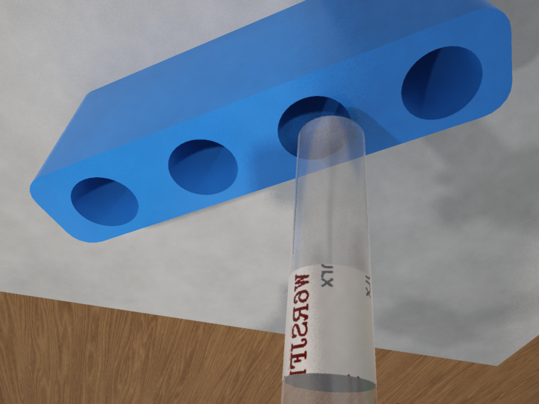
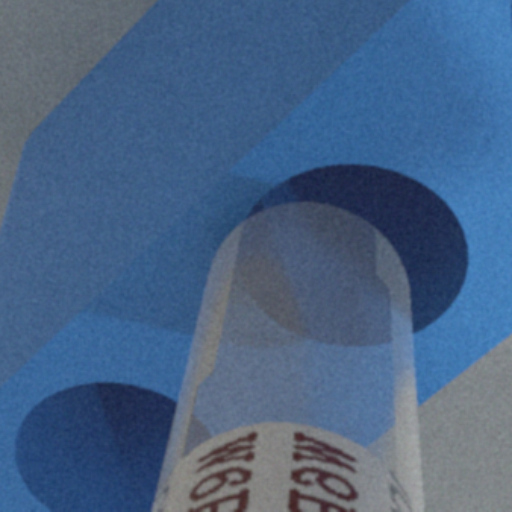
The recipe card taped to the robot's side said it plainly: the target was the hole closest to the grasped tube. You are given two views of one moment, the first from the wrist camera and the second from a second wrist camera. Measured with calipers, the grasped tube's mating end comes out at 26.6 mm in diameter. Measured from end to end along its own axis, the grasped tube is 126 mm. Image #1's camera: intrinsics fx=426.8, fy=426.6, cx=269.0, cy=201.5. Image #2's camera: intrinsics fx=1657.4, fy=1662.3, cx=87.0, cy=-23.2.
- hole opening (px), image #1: [314, 129]
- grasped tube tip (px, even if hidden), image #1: [331, 137]
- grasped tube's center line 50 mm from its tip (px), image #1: [329, 247]
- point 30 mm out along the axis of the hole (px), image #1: [323, 174]
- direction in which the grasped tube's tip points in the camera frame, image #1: [0.09, -0.84, 0.54]
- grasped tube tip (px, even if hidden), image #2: [307, 295]
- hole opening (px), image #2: [351, 258]
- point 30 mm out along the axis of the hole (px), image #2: [354, 418]
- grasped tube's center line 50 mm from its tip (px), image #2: [291, 486]
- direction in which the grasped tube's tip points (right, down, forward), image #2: [0.16, -0.21, 0.96]
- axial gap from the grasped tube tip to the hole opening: 5.1 mm
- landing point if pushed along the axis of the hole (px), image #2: [308, 271]
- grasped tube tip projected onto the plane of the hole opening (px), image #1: [329, 130]
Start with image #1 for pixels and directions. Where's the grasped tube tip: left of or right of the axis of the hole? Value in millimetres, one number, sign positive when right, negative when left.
5.9
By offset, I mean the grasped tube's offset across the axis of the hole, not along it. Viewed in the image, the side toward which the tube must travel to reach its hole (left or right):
Left
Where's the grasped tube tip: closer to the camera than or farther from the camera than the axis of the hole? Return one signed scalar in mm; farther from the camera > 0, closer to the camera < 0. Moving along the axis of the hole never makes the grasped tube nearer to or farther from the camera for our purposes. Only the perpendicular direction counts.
2.2
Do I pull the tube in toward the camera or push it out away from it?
Pull it in toward the camera, 2.2 mm.
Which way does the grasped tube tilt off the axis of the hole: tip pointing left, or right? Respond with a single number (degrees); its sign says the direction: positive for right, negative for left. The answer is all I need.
10
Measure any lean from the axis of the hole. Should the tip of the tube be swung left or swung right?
It should be swung left.
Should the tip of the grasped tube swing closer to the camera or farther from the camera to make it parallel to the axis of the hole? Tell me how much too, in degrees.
farther, 13°
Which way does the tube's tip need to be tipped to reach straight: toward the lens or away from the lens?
Away from the lens, by 13°.
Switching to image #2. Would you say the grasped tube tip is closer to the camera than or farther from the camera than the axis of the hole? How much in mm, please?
farther, 2.3 mm
